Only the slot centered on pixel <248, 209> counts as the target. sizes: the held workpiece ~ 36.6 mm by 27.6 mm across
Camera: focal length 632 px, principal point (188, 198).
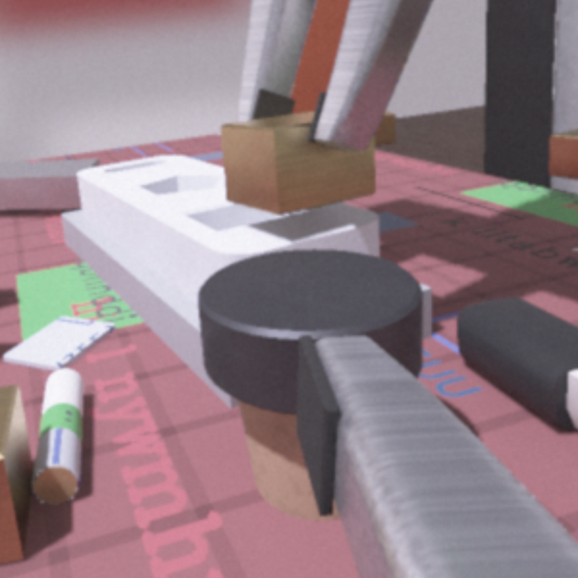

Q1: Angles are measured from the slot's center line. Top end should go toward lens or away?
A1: toward

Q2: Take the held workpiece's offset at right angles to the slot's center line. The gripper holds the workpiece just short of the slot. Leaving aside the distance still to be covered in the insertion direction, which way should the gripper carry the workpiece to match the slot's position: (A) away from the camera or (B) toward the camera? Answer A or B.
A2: A

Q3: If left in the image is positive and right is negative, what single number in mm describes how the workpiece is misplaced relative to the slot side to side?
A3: -16.9 mm

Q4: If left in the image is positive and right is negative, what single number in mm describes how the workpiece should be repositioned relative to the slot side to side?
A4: +16.9 mm
